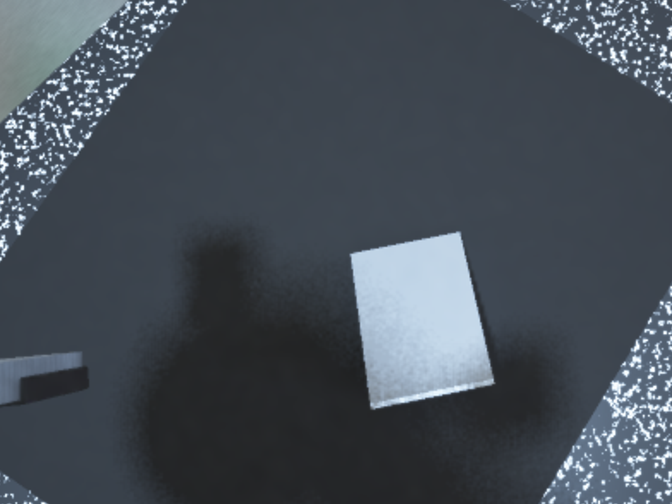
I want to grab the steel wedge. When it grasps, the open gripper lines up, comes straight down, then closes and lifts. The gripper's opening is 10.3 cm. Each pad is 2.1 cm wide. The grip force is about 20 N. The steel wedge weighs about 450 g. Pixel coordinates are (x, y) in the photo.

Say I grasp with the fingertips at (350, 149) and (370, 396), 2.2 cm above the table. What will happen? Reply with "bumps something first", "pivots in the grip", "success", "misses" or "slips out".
bumps something first
